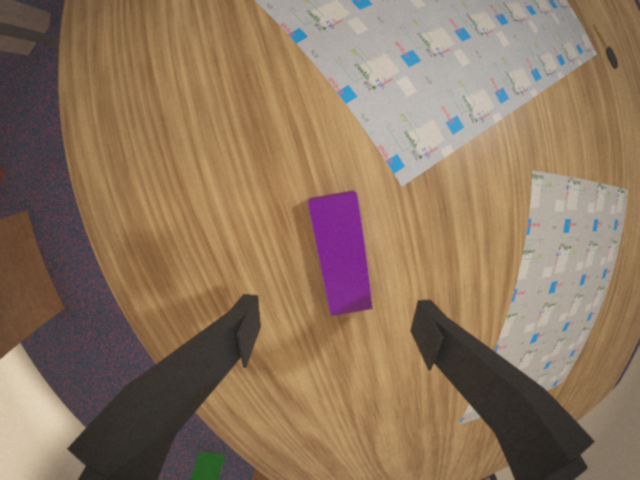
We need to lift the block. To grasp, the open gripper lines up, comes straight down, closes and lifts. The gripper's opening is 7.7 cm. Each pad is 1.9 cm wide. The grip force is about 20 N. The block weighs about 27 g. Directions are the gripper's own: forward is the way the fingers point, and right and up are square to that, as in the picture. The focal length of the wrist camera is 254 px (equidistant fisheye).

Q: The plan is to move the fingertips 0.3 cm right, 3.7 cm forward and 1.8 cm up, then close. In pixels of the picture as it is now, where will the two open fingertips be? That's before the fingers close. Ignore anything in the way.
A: [276, 252] and [403, 257]

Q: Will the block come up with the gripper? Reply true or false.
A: true

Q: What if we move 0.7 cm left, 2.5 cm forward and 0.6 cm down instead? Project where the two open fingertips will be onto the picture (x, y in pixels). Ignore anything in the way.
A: [258, 296] and [387, 301]
